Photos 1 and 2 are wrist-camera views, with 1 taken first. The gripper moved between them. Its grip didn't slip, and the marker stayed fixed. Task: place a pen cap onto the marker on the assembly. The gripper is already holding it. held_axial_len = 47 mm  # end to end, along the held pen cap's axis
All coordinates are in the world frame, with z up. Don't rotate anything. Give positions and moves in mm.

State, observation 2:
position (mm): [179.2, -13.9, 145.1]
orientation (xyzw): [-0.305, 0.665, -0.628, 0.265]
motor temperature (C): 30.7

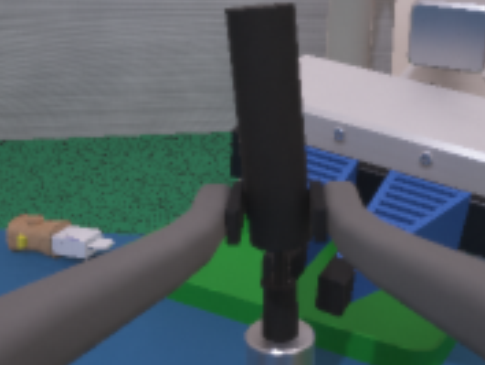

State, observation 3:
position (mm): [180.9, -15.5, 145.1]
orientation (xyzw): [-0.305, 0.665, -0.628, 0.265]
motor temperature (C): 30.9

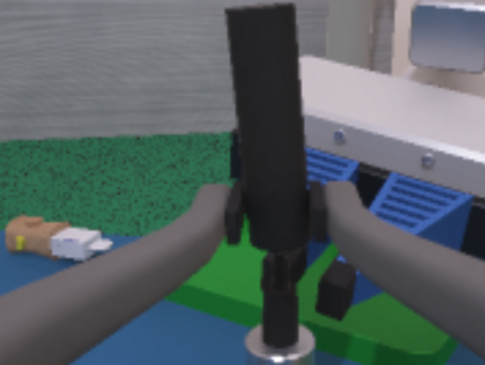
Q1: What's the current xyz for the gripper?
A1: [180.9, -15.5, 145.1]

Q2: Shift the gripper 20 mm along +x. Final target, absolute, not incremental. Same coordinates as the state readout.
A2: [200.9, -15.5, 145.1]
